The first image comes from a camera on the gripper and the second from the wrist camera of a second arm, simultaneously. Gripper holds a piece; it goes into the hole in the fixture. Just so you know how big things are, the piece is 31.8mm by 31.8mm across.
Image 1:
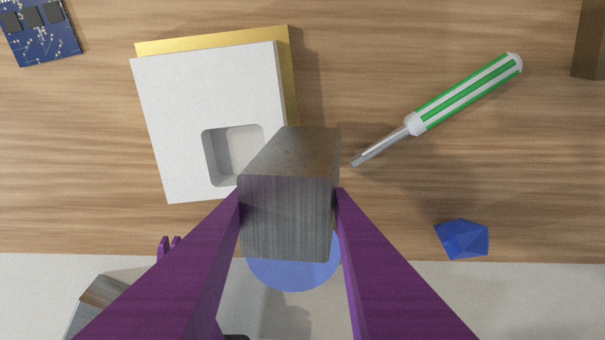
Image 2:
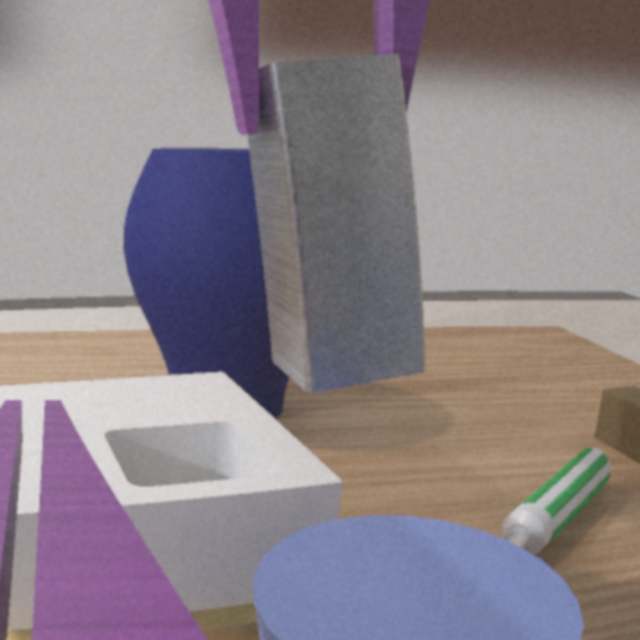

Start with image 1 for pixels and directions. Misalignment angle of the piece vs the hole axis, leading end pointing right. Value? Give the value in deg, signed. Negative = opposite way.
8
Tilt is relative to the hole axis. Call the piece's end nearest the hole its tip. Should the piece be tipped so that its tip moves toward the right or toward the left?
Its tip should move toward the left.
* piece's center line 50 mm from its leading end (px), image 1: (295, 192)
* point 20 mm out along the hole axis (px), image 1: (230, 168)
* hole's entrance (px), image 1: (236, 156)
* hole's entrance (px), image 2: (186, 451)
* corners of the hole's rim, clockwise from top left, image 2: (100, 430), (231, 420), (282, 473), (130, 488)
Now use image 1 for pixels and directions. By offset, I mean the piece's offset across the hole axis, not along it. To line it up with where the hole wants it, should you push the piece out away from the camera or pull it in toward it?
Push out
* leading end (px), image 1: (309, 156)
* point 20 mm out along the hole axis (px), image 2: (189, 372)
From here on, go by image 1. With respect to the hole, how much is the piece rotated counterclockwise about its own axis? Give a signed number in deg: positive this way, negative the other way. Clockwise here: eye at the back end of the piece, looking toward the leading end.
-7
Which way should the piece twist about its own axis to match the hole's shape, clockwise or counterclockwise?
counterclockwise
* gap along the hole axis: 0.0188 m
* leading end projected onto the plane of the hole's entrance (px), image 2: (339, 434)
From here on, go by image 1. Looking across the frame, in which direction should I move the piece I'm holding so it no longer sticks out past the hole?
To the left.
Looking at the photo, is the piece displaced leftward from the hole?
No
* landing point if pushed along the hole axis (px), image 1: (309, 145)
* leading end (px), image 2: (346, 365)
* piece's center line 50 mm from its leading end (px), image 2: (328, 167)
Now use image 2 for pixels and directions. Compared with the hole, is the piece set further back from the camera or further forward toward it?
Further back
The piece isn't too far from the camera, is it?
Yes, it is.
